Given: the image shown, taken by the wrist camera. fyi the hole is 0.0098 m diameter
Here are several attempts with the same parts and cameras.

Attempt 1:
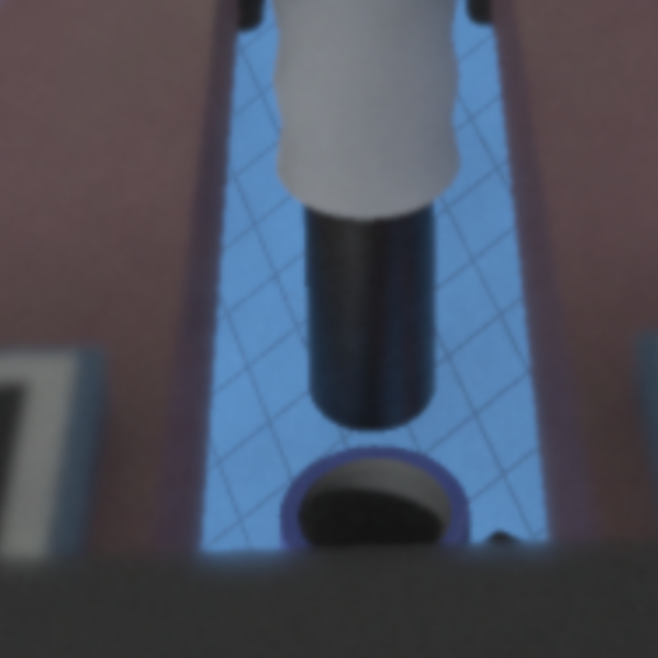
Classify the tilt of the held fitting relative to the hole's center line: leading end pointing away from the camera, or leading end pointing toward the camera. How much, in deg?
0°
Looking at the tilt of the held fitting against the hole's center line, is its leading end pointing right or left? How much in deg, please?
0°

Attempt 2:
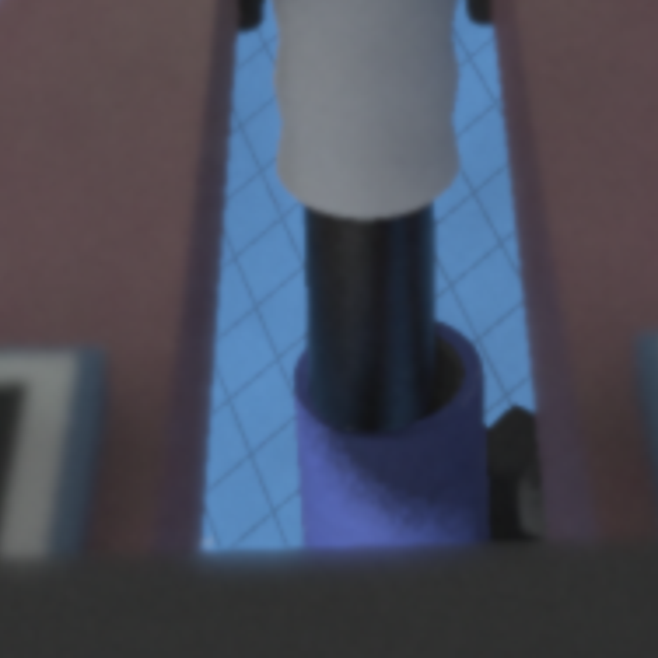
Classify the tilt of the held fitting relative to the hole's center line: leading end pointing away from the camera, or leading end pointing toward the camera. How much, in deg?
Away, 2°
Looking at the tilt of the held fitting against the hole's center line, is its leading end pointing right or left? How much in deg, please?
Left, 1°

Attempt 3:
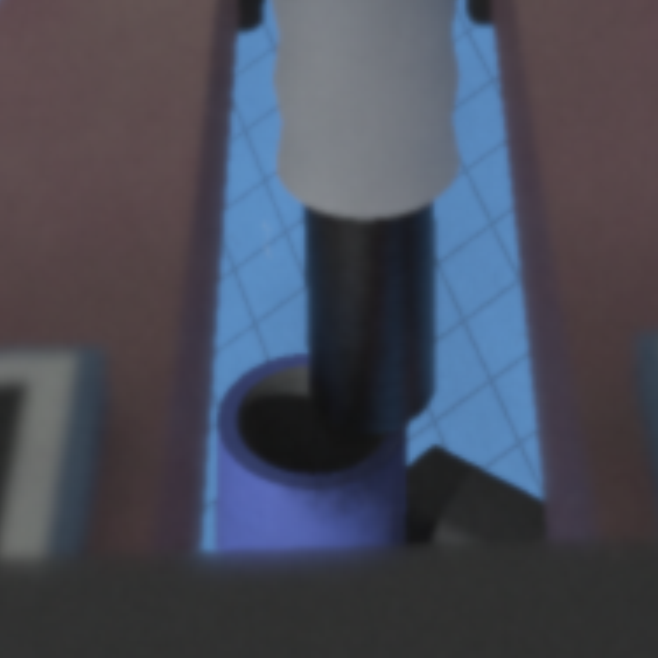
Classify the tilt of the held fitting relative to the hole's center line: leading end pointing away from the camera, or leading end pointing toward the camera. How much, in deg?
Toward, 1°
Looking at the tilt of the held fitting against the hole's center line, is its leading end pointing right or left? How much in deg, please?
Right, 3°
